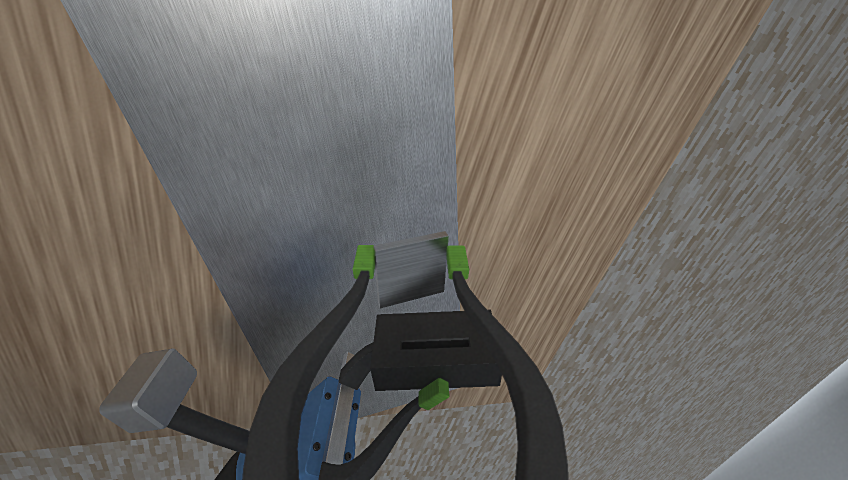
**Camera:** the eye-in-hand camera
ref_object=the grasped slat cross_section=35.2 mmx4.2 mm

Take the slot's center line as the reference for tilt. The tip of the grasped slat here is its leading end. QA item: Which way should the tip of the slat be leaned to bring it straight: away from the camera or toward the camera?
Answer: The tip should be leaned 2° toward the camera.
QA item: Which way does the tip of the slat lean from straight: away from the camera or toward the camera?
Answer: The tip leans 2° away from the camera.
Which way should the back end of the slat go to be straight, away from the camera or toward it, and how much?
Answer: Away from the camera, 2 degrees.
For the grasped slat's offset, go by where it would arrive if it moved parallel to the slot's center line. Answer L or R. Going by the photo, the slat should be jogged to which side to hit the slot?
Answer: R
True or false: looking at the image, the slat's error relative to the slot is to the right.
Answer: False
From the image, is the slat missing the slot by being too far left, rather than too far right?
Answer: Yes
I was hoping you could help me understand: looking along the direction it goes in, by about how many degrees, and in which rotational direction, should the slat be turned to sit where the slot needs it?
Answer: 19° clockwise
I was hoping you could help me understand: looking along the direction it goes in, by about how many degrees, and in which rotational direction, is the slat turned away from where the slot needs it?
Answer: 19° counterclockwise
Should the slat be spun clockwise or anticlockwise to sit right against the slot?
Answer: clockwise
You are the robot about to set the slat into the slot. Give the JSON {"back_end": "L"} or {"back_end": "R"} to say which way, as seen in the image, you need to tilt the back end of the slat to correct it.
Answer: {"back_end": "L"}
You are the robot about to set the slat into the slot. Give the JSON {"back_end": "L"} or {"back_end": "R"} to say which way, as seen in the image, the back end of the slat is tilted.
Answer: {"back_end": "R"}
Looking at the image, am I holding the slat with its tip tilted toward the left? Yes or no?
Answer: Yes
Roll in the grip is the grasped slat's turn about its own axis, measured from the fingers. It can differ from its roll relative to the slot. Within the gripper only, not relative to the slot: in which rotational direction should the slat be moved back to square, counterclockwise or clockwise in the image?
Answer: Clockwise
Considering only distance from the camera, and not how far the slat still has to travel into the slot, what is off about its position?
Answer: It is too far from the camera
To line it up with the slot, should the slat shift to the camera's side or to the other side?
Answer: the camera's side
